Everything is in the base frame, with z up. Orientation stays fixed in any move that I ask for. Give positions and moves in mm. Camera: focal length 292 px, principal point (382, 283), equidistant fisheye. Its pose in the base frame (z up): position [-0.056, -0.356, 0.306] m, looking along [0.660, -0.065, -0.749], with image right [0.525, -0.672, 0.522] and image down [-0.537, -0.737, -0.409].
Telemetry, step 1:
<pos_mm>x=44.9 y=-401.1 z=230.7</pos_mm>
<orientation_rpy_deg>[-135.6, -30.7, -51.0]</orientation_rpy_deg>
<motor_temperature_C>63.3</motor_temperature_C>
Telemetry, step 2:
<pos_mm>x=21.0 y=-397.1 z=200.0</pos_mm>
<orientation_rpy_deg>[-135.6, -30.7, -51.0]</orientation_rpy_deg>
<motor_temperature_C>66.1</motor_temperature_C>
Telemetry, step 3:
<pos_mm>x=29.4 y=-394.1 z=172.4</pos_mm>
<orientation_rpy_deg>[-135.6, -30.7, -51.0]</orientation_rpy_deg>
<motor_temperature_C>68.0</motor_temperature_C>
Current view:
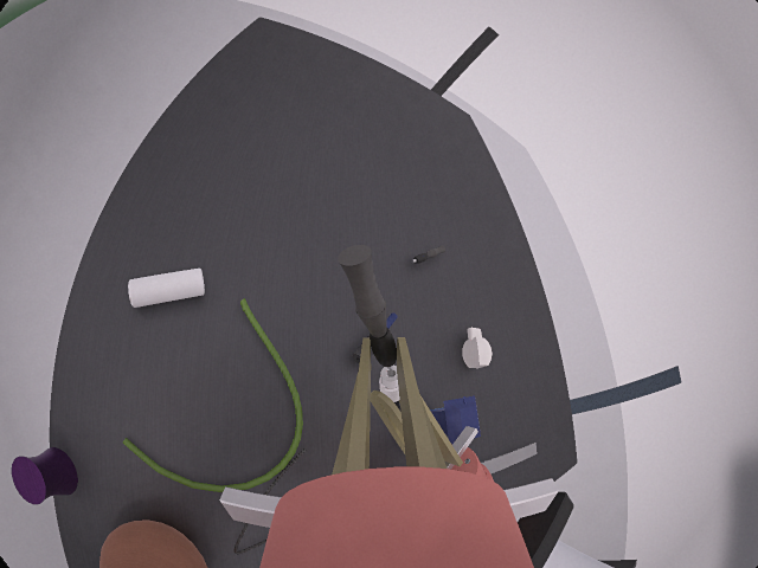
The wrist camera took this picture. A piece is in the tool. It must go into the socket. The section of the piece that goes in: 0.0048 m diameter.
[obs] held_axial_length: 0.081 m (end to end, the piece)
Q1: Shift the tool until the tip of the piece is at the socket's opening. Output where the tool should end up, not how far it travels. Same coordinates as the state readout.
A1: x=28.7 y=-398.2 z=168.9
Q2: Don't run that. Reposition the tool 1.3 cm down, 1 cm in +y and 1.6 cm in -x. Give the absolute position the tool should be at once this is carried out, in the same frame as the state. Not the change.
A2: x=13.4 y=-384.1 z=159.4
